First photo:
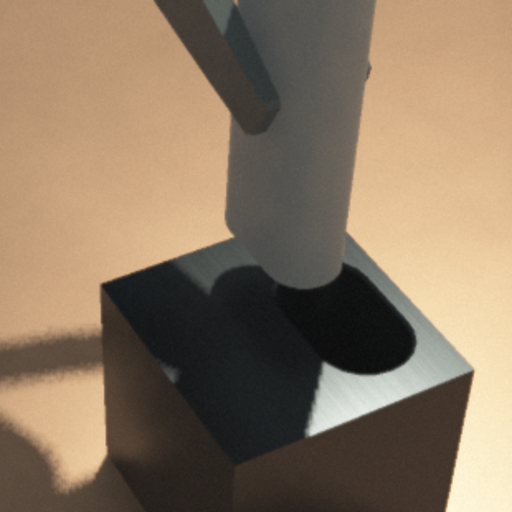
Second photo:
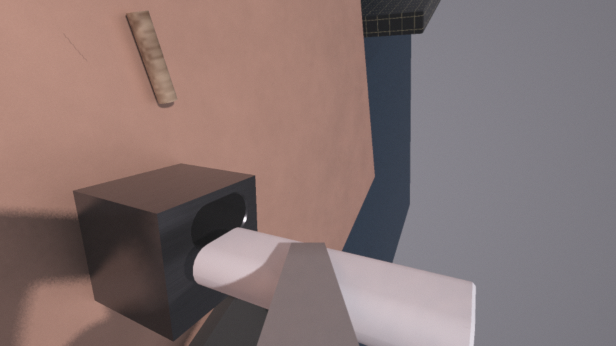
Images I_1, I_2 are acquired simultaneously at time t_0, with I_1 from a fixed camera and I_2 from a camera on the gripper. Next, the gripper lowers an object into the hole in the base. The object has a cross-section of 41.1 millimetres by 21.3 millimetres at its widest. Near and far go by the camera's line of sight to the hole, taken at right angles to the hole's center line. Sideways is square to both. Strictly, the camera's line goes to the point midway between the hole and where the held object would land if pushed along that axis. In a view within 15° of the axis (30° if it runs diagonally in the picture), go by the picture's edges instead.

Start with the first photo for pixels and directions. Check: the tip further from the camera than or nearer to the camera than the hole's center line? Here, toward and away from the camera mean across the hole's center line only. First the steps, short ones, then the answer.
The first photo: tip at (282, 244), hole at (343, 315)
The second photo: tip at (221, 254), hole at (222, 220)
Let g be the gap along the axis, d the offset away from the first photo's camera, and s the offset to the right in the first photo
s ≈ -18.3 mm
In the first photo it looks 17.4 mm out along the axis: 0.73 g + 0.68 d + 0.02 s = 17.4
In the second photo it looks 4.5 mm out along the axis: 0.77 g - 0.63 d + 0.05 s = 4.5
Solving: g = 15.1 mm, d = 9.9 mm
=> further

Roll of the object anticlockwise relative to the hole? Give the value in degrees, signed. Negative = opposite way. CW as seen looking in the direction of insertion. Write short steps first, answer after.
Across its tip, its midline runs from (252, 254) to (311, 234)
Matched to the hole, that would run from (251, 254) to (311, 234)
So it's rolled about 1° anticlockwise
=> +1

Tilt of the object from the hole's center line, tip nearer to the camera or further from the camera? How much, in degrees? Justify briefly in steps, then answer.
If it were straight, the object would be seen about 49° from end-on
It's seen about 50° from end-on
Its back end leans 50 - 49 = 1° further from the camera, so its tip points nearer to the camera
=> nearer, 1°

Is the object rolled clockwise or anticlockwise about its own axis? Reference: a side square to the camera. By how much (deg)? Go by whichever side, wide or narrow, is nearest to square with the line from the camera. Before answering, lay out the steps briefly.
Across its tip, its midline runs from (252, 254) to (311, 234)
Square to the camera, that would run from (247, 241) to (316, 247)
So it's rolled about 35° anticlockwise
=> anticlockwise, 35°

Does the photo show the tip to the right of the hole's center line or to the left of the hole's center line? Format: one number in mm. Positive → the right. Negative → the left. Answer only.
-18.3
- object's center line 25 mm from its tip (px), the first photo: (288, 170)
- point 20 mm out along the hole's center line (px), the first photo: (349, 260)
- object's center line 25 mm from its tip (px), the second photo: (258, 265)
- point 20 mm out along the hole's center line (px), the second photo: (249, 226)
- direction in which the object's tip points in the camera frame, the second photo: [-0.88, -0.11, 0.45]
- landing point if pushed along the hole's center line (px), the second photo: (200, 247)
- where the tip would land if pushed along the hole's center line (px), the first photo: (279, 285)

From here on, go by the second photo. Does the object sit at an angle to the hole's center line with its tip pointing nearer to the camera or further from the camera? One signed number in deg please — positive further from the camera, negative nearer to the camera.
+1
